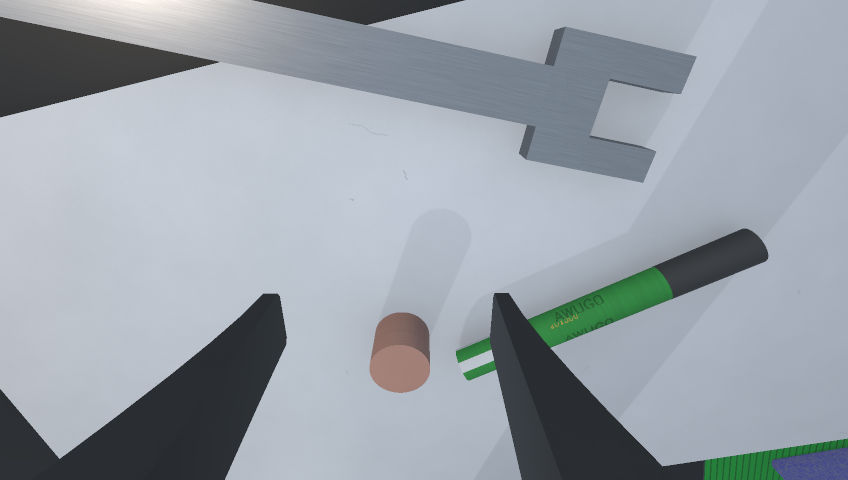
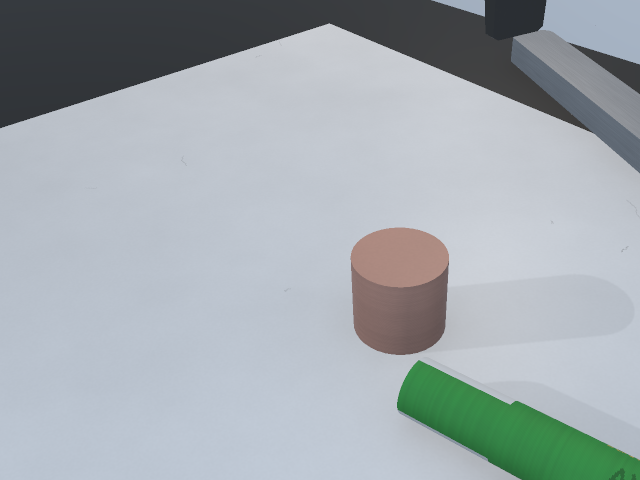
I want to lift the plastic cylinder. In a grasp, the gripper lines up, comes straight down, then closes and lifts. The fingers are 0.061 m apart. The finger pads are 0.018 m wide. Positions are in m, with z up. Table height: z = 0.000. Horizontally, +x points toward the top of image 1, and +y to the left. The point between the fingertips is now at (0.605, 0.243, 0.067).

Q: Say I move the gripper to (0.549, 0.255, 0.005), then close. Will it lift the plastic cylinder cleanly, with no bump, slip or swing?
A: Yes

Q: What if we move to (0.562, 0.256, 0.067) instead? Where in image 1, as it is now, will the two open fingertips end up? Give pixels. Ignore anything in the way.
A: (262, 424) and (444, 423)

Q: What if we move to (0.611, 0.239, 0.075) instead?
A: (284, 317) and (512, 317)
